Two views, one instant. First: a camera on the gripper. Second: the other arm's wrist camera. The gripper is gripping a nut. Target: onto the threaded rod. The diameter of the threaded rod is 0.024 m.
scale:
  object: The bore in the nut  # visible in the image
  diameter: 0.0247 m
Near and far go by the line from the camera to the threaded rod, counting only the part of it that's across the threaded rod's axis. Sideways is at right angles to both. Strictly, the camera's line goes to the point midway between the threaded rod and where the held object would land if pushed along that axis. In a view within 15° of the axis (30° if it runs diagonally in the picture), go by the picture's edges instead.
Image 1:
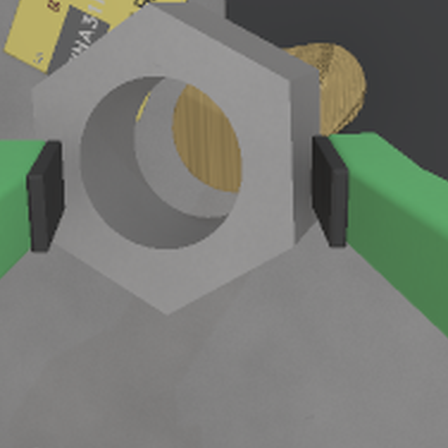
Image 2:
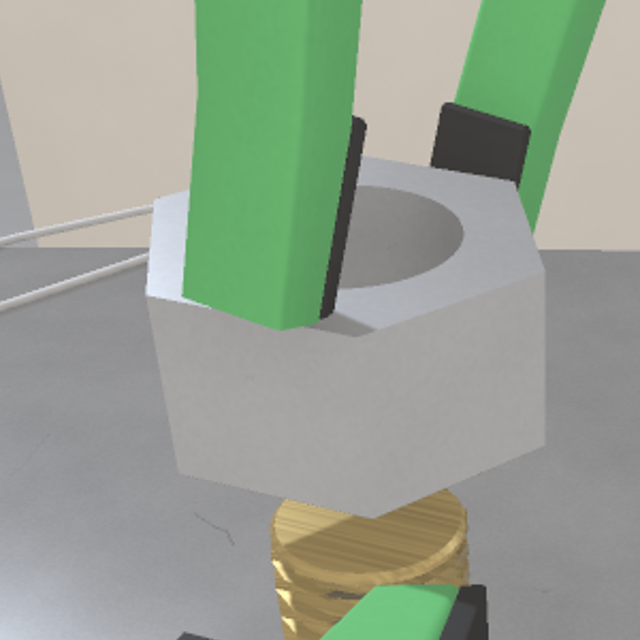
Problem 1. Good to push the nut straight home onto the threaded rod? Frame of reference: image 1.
Yes. It's lined up and straight, so push it straight on.
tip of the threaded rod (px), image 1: x=231, y=129
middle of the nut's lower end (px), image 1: x=203, y=143
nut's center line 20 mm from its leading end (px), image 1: x=158, y=164
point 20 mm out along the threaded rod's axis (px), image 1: x=194, y=146
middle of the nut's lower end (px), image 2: x=359, y=408
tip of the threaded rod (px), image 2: x=368, y=518
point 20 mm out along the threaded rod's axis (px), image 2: x=354, y=366
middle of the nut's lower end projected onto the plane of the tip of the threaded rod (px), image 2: x=368, y=519
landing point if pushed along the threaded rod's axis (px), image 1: x=230, y=130
